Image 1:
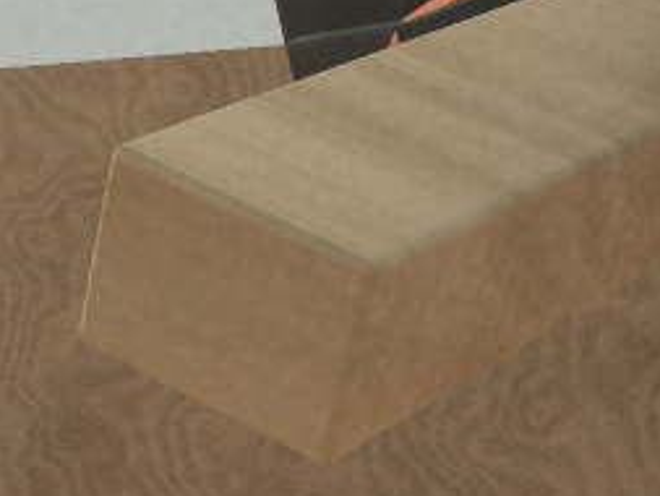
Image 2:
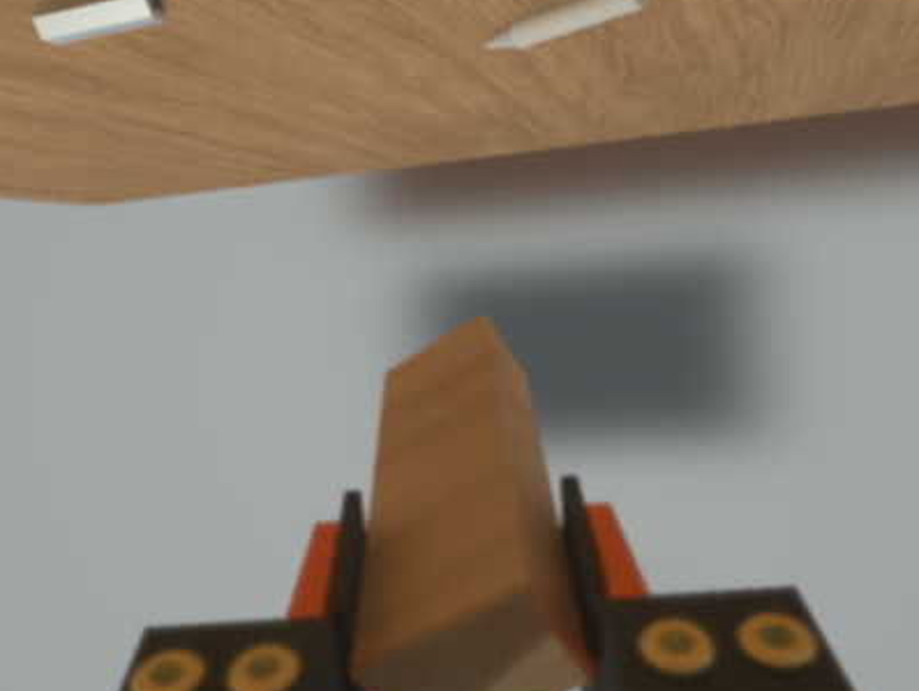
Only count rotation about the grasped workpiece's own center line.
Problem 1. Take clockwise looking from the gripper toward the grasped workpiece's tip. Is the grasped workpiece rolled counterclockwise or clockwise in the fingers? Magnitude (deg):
28 degrees counterclockwise
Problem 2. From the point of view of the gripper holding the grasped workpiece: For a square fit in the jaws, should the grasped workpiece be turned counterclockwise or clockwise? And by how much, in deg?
28 degrees clockwise
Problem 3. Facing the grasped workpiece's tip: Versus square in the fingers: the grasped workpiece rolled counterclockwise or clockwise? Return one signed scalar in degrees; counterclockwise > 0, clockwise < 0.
-28
